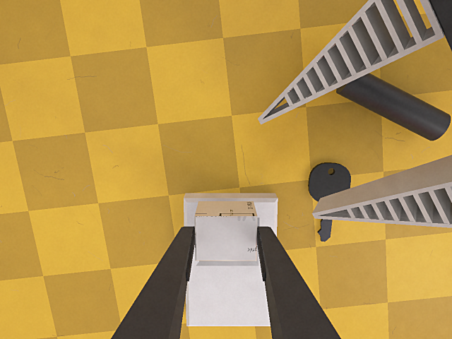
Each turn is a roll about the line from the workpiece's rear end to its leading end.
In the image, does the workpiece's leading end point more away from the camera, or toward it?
Away
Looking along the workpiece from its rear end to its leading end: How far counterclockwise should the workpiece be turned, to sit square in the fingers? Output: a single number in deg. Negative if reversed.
0.0
